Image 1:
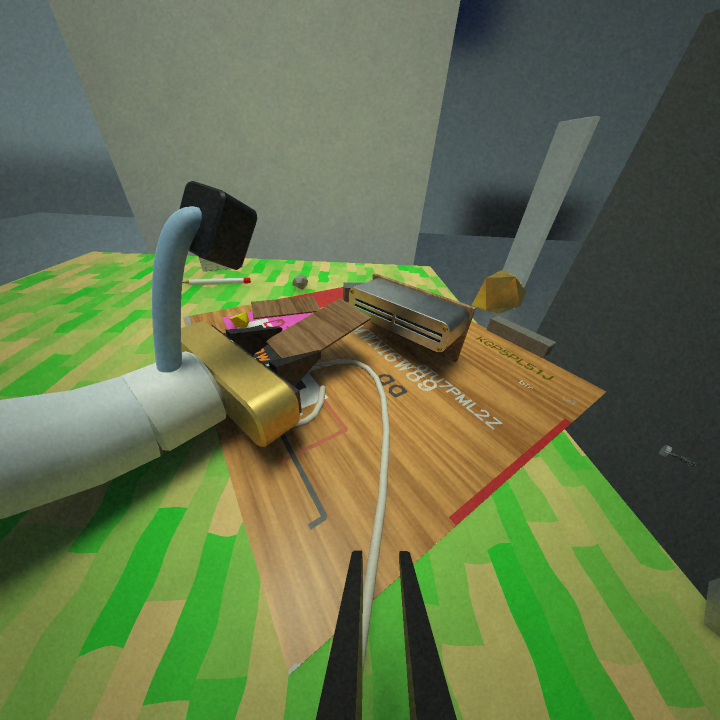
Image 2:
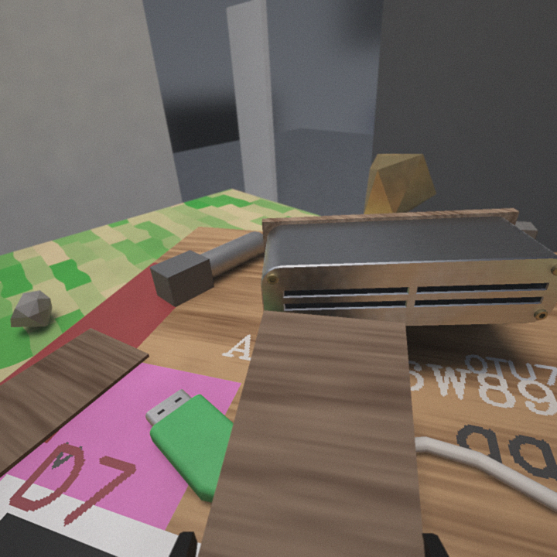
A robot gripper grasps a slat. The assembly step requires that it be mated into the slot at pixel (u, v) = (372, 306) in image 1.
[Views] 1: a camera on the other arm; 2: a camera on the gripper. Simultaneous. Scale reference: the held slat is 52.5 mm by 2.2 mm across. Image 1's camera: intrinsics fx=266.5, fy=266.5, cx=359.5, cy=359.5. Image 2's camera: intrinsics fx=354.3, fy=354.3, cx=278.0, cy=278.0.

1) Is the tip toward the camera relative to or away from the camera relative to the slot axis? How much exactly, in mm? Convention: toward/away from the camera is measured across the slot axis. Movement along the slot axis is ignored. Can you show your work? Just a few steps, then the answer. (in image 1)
Image 1: tip at (354, 308), slot at (372, 306)
Image 2: tip at (331, 317), slot at (345, 292)
Let g be the gap along the axis, d the offset away from image 1's camera, and s the offset downward in image 1
s ≈ -7.0 mm
In image 1 it looks 17.9 mm out along the axis: 0.68 g + 0.73 d + 0.01 s = 17.9
In image 2 it looks -7.1 mm across the axis (right is positive): -0.91 d + 0.41 s = -7.1
Solving: g = 21.4 mm, d = 4.6 mm
Answer: away, 4.6 mm
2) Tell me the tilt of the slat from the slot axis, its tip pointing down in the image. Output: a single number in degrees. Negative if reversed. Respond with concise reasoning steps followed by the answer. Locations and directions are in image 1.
Tip at (354, 308)
50 mm back along its center line: (316, 331)
If it were straight, that would be at (319, 324)
The difference has a component of 5.2 px down in the image
At about 1.05 px/mm, that's 5.2 / 1.05 = 5.0 mm
Its rear end leans asin(5.0 / 50) = 6° that way, so its tip points up in the image
Answer: -6
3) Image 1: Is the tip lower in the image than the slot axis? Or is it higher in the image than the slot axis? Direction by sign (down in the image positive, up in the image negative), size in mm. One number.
-7.0
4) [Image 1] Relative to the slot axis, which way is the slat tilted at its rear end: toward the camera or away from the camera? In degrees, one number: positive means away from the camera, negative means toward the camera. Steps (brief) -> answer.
If it were straight, the slat would be seen about 47° from end-on
It's seen about 63° from end-on
Its rear end leans 63 - 47 = 16° away from the camera, so its tip points toward the camera
Answer: 16
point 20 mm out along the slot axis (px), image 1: (361, 312)
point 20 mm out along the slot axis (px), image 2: (352, 320)
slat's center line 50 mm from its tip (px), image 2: (318, 457)
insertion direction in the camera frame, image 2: [0.03, -0.51, 0.86]
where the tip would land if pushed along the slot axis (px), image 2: (326, 287)
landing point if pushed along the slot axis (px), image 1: (367, 302)
